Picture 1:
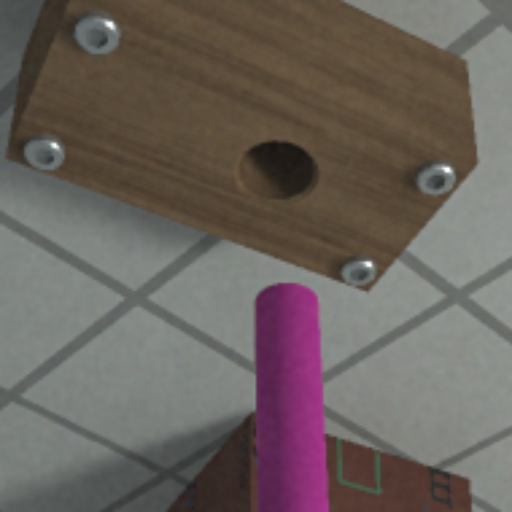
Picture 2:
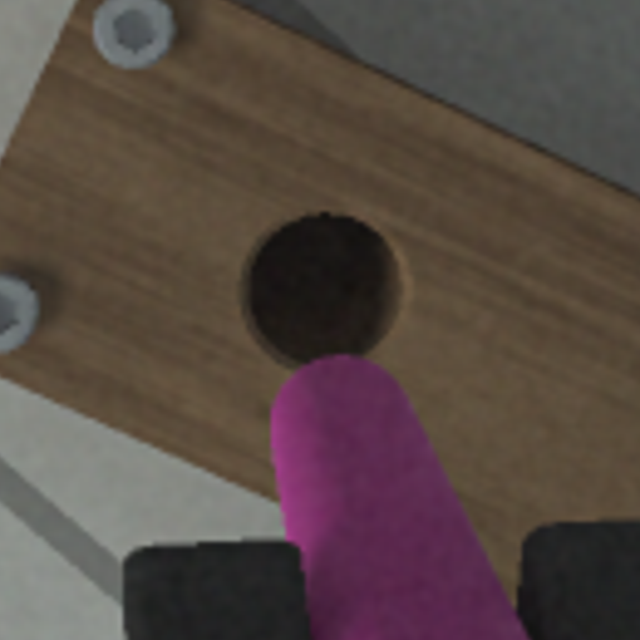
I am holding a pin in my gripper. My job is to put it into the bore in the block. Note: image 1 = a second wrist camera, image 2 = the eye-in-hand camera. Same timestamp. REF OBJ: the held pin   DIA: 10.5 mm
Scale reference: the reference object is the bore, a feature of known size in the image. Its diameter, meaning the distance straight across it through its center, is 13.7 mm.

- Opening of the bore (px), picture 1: [276, 174]
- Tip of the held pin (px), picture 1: [286, 303]
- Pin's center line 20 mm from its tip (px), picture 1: [289, 405]
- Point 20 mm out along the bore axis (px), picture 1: [275, 257]
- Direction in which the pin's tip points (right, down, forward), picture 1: [-0.03, -0.88, 0.47]
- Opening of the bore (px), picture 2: [326, 291]
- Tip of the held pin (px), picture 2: [341, 426]
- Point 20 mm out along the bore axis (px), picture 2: [348, 336]
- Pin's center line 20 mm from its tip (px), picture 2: [362, 491]
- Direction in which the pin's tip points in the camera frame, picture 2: [-0.04, -0.08, 1.00]
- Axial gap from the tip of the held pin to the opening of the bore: 33.5 mm
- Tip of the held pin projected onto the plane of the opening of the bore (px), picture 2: [305, 335]
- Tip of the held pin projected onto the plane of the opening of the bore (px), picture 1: [287, 158]
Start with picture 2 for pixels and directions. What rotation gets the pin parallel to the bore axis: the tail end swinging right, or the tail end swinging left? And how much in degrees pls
Right, 2 degrees
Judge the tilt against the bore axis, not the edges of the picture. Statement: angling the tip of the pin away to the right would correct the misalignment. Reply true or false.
false
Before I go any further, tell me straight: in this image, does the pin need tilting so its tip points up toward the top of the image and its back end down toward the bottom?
Yes
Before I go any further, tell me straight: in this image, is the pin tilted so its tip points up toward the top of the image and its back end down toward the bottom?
No
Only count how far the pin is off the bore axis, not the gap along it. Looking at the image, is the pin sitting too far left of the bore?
Yes
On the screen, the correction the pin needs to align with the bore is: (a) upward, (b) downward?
(a) upward
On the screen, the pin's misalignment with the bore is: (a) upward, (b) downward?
(b) downward
